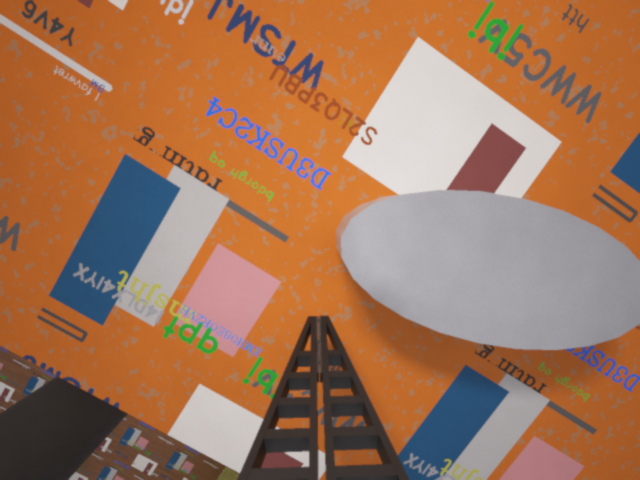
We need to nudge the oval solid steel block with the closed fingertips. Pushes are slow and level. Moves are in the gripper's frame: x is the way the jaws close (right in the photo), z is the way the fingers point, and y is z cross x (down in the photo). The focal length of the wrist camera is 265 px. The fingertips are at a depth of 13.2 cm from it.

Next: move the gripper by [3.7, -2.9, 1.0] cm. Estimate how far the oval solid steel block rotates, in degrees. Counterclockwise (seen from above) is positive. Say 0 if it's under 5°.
-10

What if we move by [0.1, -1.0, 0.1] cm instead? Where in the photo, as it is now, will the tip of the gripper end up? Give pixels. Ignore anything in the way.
[320, 304]

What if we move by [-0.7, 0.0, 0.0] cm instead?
[303, 320]
